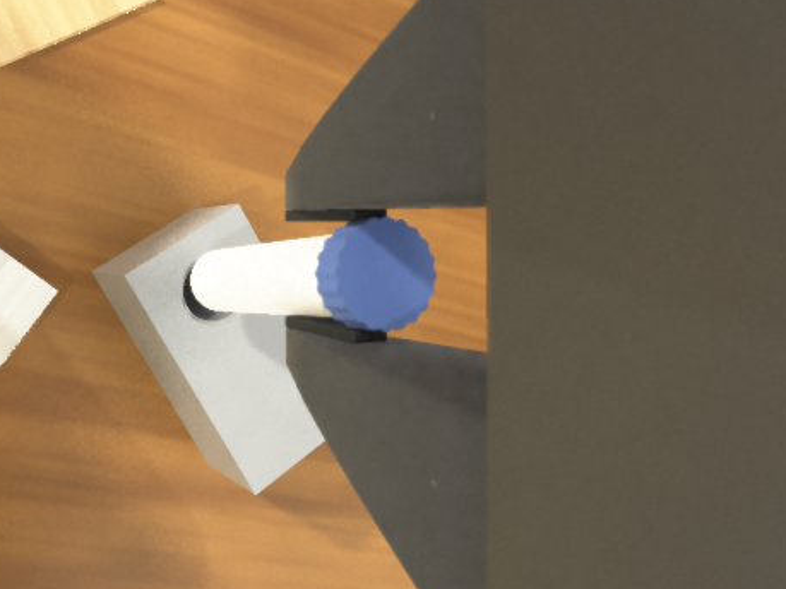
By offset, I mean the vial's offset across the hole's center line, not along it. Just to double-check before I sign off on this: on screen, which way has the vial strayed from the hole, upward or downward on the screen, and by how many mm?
Upward, 2 mm

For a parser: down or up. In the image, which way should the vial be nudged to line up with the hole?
down

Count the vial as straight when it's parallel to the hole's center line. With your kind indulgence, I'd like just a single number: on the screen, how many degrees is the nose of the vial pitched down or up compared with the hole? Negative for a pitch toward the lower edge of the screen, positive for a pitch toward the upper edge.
-2.5°

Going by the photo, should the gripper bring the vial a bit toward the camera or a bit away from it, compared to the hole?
A bit away from the camera, 4 mm.
